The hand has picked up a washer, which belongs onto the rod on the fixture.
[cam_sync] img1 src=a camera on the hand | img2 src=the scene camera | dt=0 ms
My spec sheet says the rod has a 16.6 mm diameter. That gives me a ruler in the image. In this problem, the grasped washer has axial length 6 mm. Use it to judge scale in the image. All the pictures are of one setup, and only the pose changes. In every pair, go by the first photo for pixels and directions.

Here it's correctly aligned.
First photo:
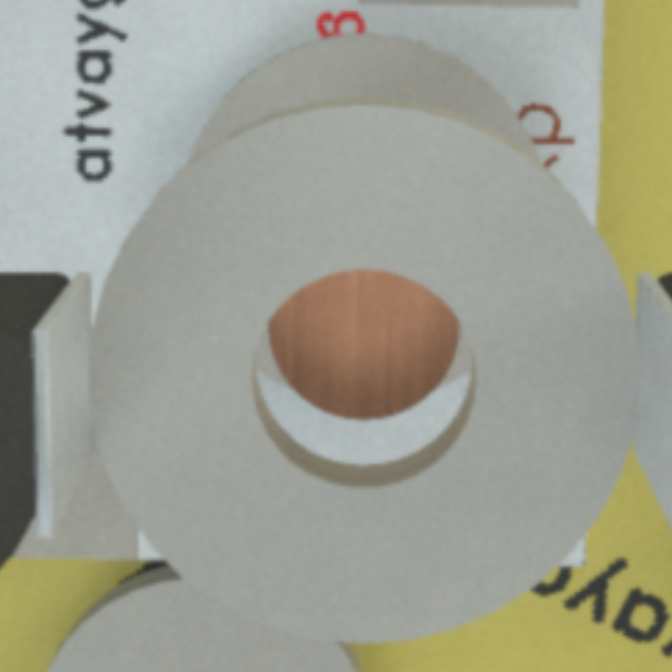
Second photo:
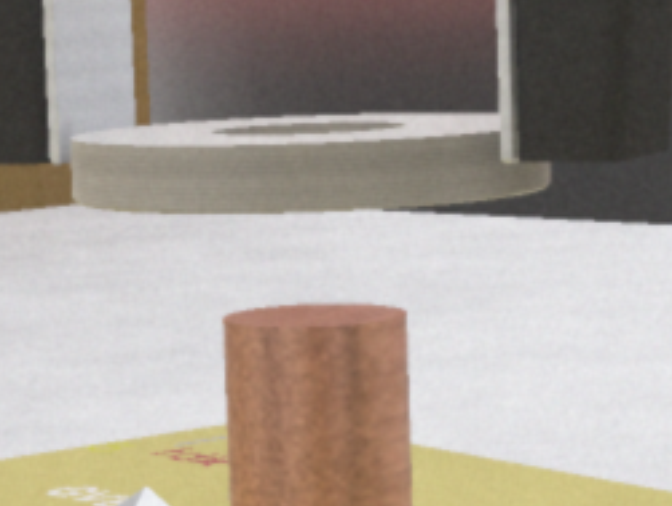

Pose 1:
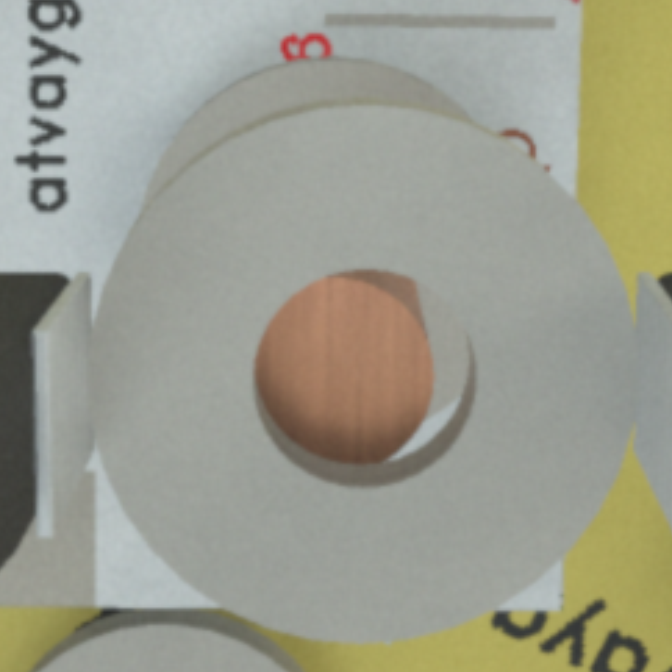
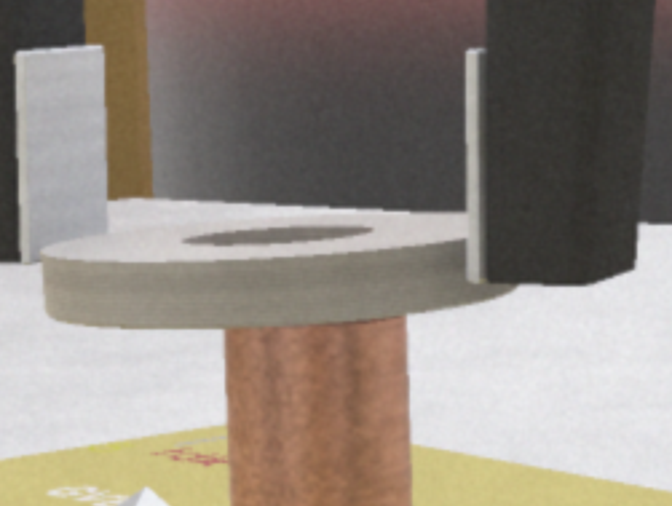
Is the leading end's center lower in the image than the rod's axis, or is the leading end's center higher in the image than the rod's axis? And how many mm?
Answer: higher, 2 mm
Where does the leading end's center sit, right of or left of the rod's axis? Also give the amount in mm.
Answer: right, 2 mm
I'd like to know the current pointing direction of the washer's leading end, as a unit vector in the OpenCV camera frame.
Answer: [-0.05, -0.12, 0.99]

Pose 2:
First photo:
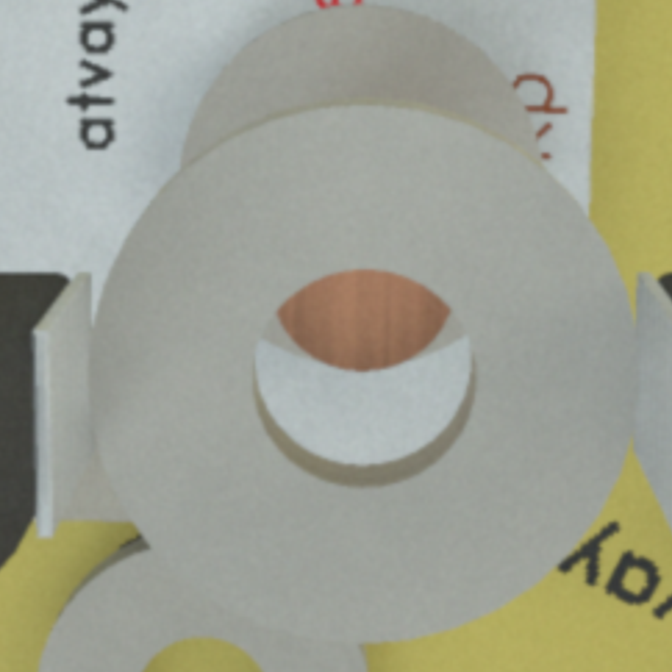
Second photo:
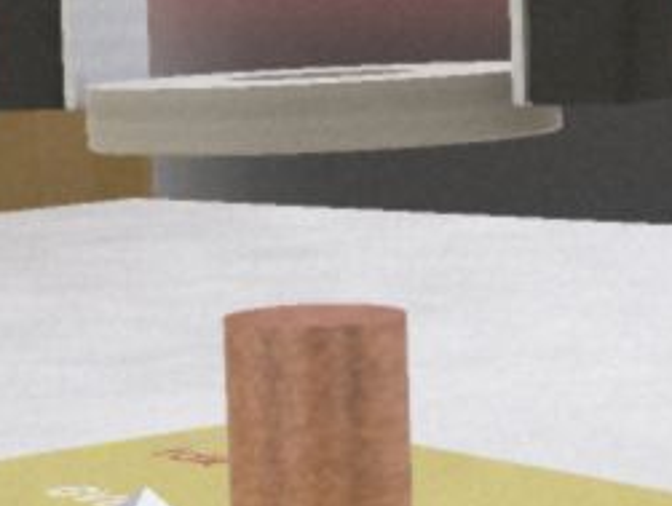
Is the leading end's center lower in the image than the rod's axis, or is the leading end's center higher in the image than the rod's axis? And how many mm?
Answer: lower, 3 mm
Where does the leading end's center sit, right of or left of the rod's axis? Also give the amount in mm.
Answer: 0 mm
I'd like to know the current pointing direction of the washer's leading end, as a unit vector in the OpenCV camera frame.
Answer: [-0.02, -0.12, 0.99]

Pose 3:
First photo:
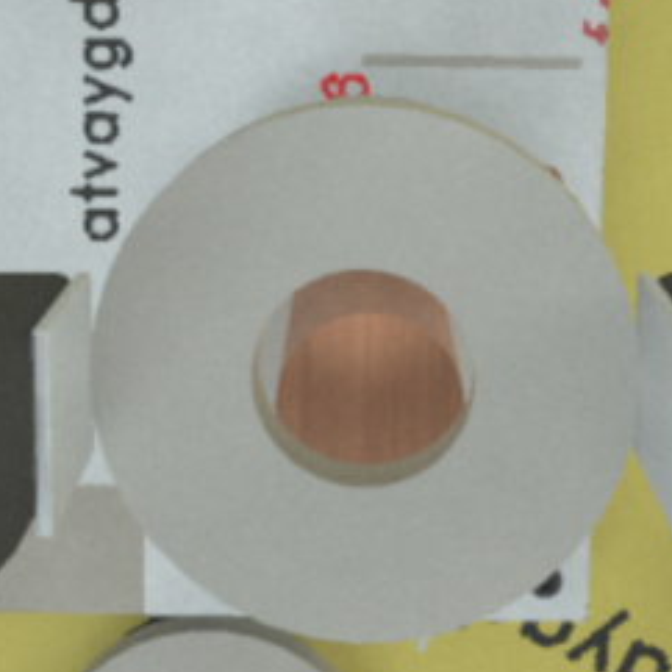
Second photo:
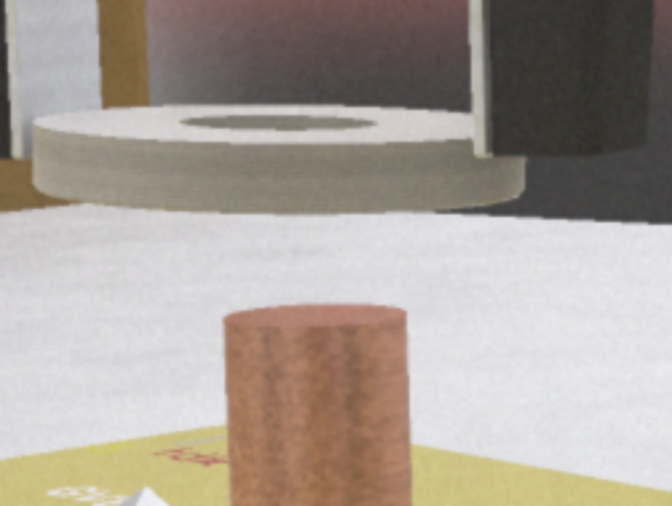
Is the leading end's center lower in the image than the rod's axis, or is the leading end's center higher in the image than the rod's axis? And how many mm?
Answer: higher, 7 mm
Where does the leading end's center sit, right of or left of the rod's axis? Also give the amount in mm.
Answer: 0 mm
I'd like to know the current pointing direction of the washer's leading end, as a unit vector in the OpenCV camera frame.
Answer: [0.05, -0.12, 0.99]

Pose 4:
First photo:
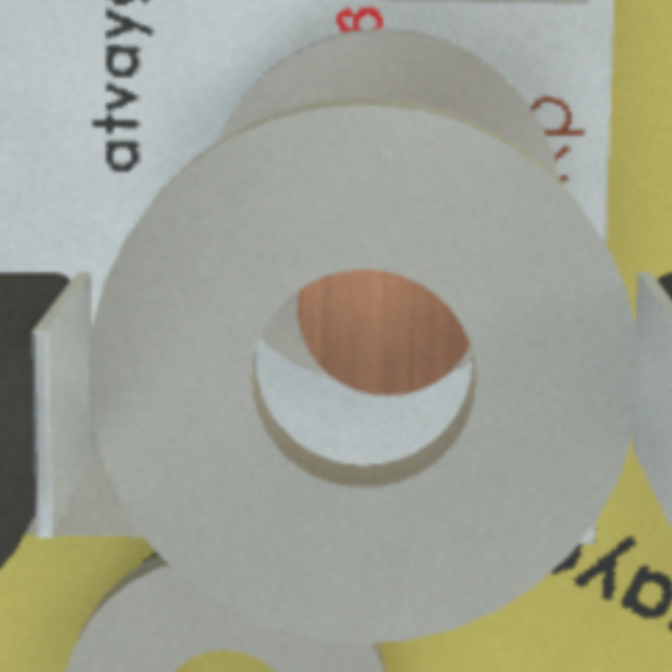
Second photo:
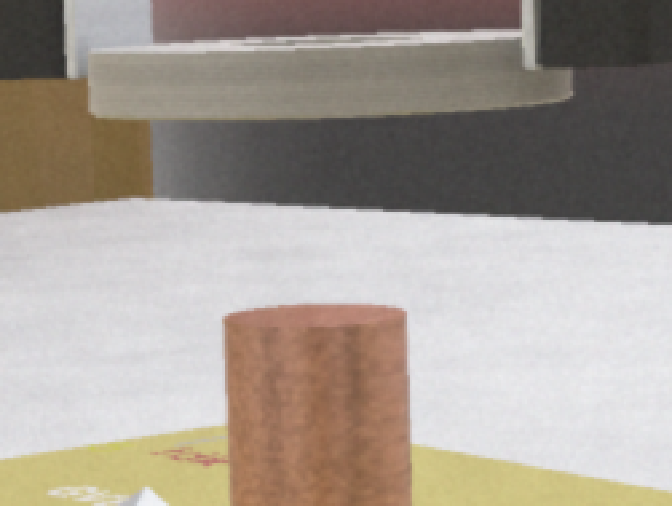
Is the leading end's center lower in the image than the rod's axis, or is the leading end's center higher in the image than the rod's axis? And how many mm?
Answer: 0 mm
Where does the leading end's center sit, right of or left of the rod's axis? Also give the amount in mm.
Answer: left, 2 mm
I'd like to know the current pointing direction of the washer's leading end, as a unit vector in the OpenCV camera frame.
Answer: [0.00, -0.12, 0.99]

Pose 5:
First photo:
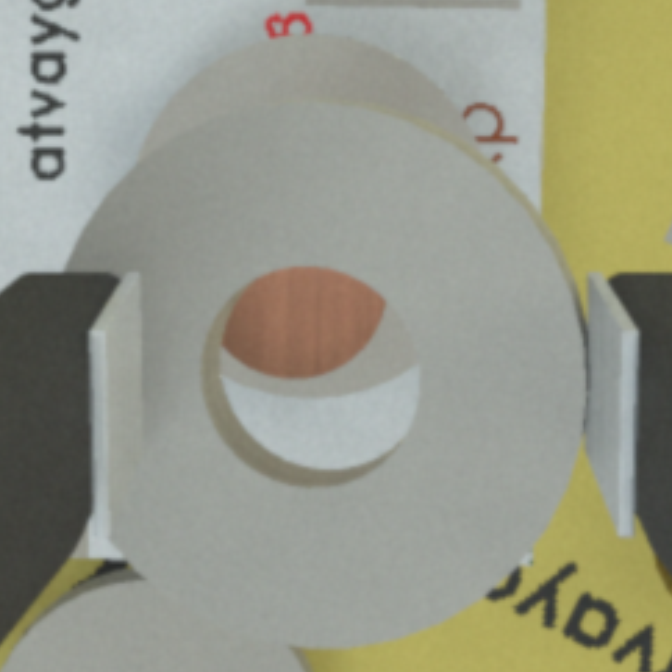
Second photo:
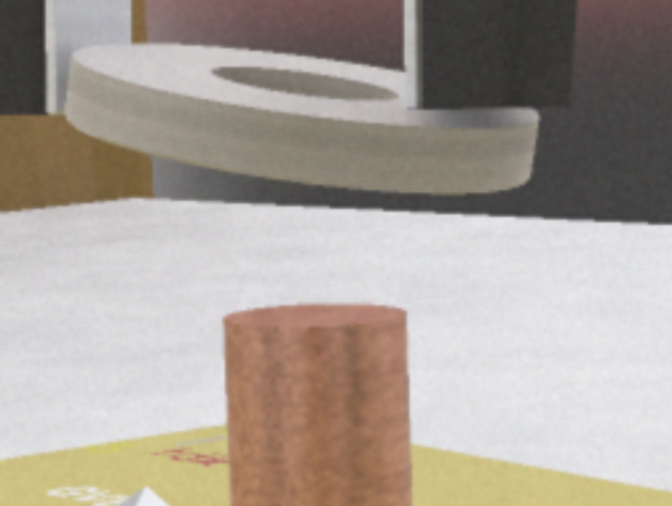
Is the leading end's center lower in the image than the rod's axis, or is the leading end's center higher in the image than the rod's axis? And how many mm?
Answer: lower, 4 mm
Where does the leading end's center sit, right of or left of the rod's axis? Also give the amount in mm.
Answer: right, 3 mm
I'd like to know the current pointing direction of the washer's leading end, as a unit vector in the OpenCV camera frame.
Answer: [0.19, -0.06, 0.98]
